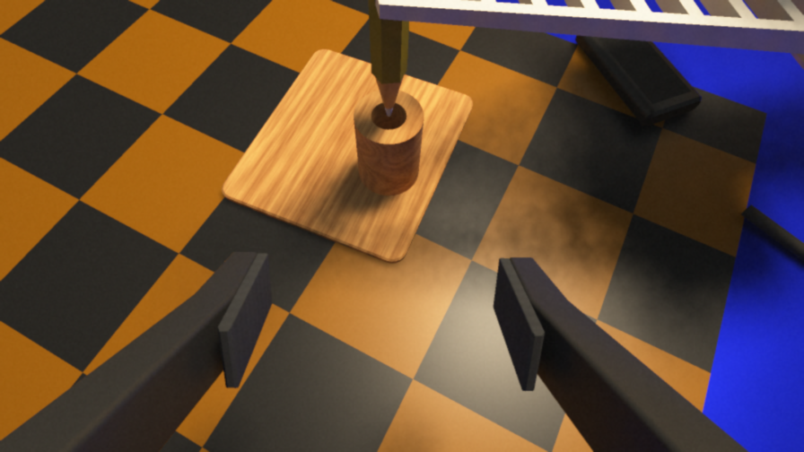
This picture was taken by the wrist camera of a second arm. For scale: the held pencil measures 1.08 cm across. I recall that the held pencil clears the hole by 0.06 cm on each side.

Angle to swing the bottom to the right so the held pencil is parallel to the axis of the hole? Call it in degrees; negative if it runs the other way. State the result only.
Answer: 0
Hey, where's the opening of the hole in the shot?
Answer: (388, 115)
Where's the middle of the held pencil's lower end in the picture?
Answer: (388, 115)
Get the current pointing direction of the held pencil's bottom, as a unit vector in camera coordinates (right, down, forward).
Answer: [-0.03, 0.46, 0.89]
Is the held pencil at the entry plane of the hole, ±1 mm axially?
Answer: Yes
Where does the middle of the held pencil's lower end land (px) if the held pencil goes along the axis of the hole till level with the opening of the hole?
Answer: (388, 115)
